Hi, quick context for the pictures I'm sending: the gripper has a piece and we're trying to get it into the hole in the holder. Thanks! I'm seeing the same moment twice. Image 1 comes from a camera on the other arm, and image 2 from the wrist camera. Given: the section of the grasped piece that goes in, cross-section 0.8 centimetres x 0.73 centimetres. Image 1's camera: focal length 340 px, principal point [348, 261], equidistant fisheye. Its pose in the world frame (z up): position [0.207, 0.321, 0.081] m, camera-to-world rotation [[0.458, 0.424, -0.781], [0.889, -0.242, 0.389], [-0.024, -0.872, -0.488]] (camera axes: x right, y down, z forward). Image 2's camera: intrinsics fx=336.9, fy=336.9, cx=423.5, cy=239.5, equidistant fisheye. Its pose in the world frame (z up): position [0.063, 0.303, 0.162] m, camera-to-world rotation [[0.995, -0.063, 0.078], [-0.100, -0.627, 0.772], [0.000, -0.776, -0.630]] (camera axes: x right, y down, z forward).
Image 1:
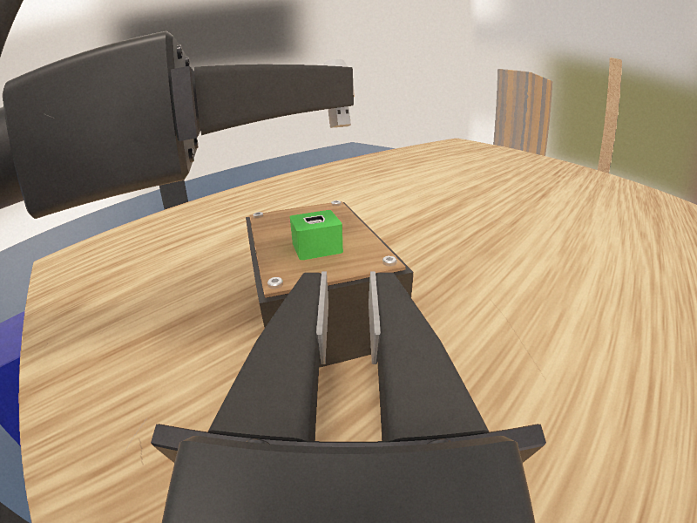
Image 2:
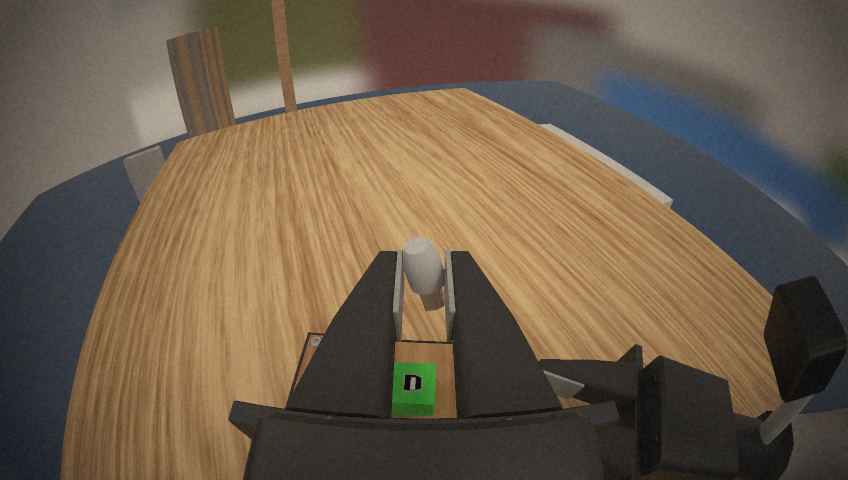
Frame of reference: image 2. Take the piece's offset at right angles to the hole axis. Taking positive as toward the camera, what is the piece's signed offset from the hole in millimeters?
-11.6 mm
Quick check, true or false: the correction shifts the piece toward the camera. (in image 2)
True
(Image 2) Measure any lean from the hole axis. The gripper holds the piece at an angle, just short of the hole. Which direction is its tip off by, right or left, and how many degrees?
Right, 13 degrees
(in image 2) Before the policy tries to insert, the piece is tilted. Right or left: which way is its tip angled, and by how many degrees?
Right, 13 degrees
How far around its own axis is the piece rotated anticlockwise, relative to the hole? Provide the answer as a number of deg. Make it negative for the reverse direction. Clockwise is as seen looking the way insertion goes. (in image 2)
3
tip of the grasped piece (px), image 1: [341, 126]
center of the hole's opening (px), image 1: [314, 219]
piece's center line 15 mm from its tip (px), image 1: [337, 92]
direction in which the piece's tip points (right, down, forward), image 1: [0.11, 0.95, 0.29]
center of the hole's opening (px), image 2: [412, 382]
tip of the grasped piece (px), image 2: [435, 302]
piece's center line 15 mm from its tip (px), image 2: [426, 275]
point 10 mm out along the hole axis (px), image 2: [412, 372]
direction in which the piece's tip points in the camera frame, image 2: [0.23, 0.75, 0.62]
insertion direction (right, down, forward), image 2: [0.00, 0.78, 0.63]
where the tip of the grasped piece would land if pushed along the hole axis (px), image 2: [432, 361]
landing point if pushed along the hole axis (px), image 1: [344, 222]
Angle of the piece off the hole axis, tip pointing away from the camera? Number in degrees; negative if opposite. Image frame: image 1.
-13
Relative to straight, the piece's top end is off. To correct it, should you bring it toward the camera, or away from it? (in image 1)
toward
